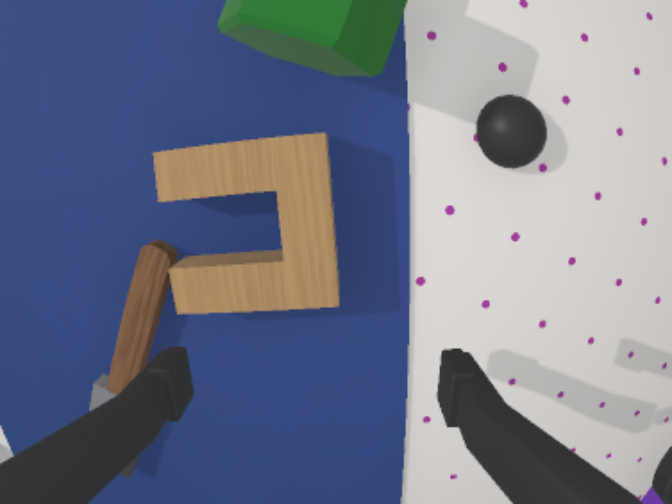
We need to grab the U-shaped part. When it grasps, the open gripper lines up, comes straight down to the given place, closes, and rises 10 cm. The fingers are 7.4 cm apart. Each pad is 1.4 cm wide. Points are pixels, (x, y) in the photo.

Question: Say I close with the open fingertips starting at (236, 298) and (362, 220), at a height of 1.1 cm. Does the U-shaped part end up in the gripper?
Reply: No.
